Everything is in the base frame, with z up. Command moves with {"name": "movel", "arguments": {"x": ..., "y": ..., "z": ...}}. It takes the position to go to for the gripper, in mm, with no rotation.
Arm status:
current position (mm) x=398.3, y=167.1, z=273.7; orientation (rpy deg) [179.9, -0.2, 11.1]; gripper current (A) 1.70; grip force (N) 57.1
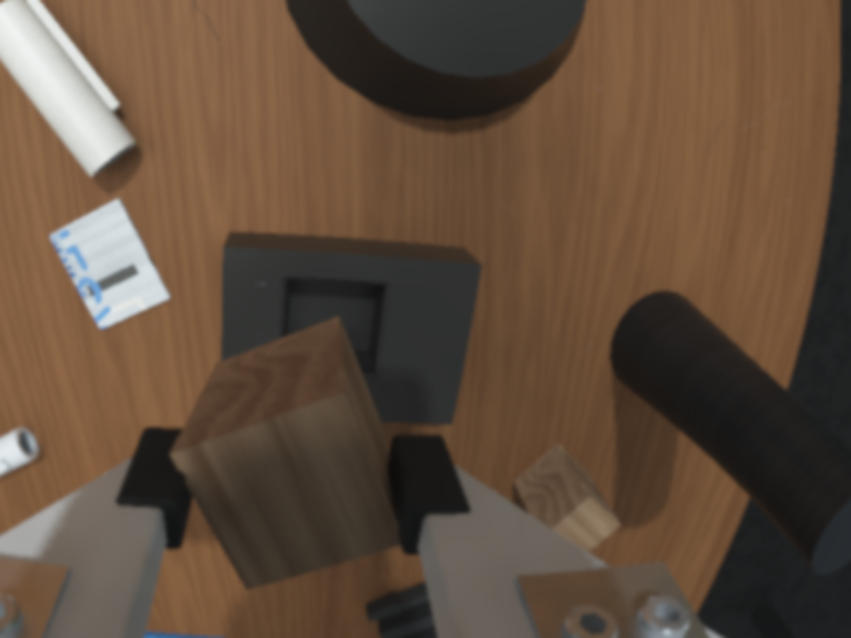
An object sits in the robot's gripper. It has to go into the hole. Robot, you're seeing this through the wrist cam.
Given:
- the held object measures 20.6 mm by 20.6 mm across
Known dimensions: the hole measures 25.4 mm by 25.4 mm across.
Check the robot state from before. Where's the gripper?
x=398.3, y=167.1, z=273.7
